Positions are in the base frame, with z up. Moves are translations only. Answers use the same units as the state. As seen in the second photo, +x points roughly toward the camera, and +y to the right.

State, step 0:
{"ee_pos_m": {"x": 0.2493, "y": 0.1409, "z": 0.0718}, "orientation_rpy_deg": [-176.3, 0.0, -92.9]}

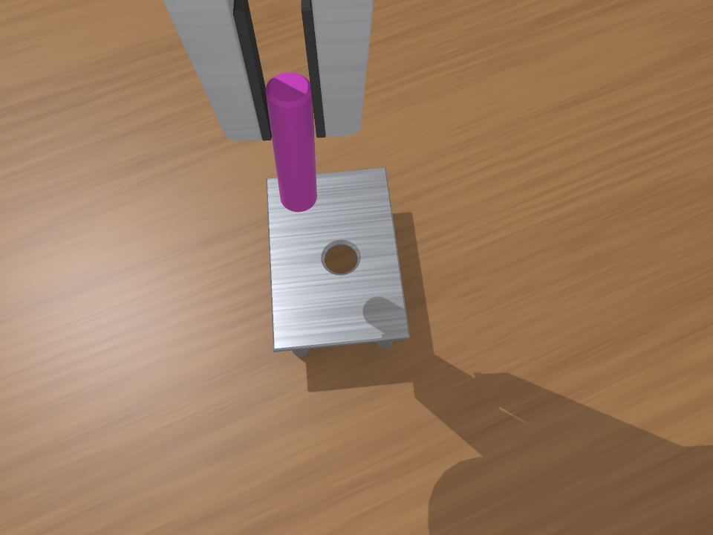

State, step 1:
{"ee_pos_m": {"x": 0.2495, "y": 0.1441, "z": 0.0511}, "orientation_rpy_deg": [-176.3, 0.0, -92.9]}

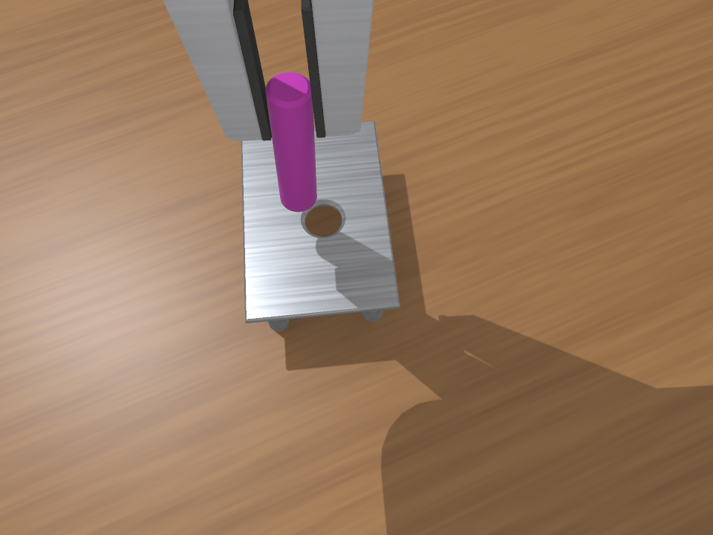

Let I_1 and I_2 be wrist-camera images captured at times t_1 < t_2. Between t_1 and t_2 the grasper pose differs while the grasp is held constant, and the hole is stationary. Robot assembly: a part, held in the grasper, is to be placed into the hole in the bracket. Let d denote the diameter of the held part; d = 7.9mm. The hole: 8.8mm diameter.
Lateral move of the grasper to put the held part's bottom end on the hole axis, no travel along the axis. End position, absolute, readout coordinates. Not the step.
{"x": 0.2478, "y": 0.1486, "z": 0.0511}
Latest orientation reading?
[-176.3, 0.0, -92.9]
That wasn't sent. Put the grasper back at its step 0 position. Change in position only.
{"x": -0.0002, "y": -0.0032, "z": 0.0207}
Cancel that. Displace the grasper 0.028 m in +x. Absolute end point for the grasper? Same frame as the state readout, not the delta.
{"x": 0.2775, "y": 0.1441, "z": 0.0511}
